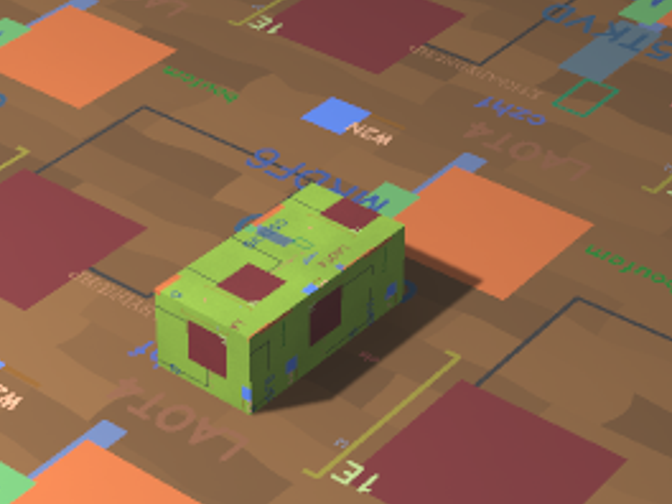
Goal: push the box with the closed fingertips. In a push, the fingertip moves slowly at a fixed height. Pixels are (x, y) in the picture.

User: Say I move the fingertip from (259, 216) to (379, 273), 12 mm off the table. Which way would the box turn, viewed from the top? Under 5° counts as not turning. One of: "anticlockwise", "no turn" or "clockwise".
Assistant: clockwise
